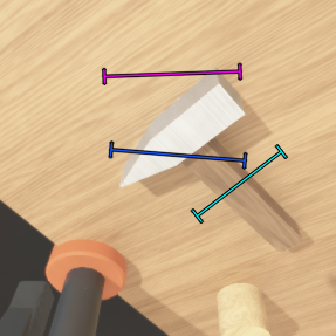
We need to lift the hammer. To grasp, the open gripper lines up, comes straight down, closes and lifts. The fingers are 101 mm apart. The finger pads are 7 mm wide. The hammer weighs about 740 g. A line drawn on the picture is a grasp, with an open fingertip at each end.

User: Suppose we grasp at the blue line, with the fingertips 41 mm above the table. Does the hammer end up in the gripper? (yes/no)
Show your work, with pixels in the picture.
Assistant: Open fingertips: (111, 149) and (244, 160)
Way in: clear.
Between the pads: nothing. They close 10 mm short of it.
Answer: no
